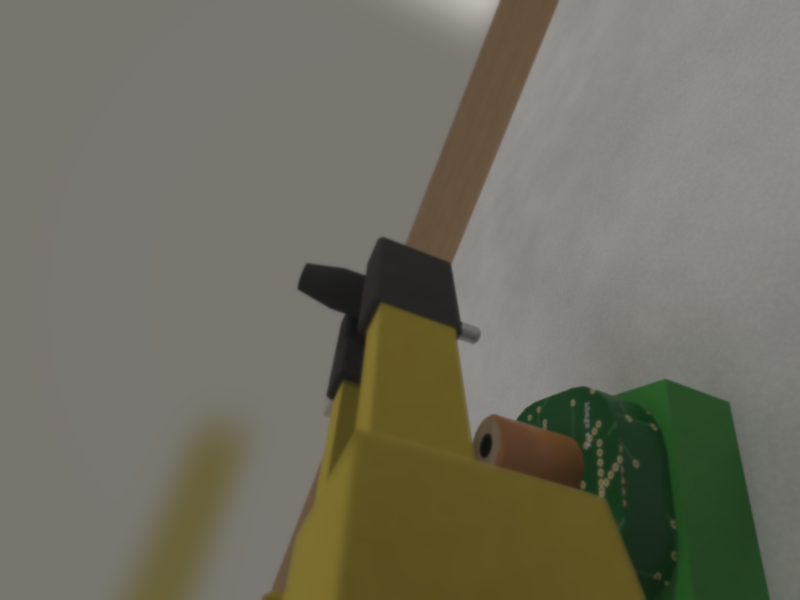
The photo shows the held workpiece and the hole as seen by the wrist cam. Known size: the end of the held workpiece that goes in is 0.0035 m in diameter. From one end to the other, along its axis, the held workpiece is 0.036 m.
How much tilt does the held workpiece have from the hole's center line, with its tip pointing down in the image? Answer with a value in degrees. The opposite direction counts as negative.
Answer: 0

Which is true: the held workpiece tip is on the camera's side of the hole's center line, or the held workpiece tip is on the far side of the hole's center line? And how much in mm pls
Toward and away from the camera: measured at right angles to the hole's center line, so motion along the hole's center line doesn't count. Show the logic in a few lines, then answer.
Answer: Tip at (478, 336), hole at (486, 445)
Gap along the axis ≈ 1.4 mm
Pushed straight in, it lands at (484, 339)
Its miss has a component of 31.1 px away from the camera
Scale that way ≈ 2.5 px/mm
Offset = 31.1 / 2.5 = 12.4 mm
=> 12.4 mm to the far side

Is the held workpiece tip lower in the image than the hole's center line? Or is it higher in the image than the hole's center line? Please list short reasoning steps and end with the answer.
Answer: Tip at (478, 336), hole at (486, 445)
Gap along the axis ≈ 1.4 mm
Pushed straight in, it lands at (484, 339)
Its miss has a component of 100.3 px up in the image
Scale that way ≈ 5.55 px/mm
Offset = 100.3 / 5.55 = 18.1 mm
=> higher

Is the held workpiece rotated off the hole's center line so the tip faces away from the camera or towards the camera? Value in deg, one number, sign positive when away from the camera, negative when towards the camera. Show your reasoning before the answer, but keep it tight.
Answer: If it were straight, the held workpiece would be seen about 67° from end-on
It's seen about 74° from end-on
Its rear end leans 74 - 67 = 7° away from the camera, so its tip points towards the camera
=> -7

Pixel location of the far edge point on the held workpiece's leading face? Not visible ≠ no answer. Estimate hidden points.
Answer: (476, 336)

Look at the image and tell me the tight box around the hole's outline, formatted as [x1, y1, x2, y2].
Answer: [479, 433, 492, 458]

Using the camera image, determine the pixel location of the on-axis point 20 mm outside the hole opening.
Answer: (373, 412)

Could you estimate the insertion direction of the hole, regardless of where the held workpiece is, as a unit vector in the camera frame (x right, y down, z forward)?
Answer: [0.92, 0.33, 0.22]
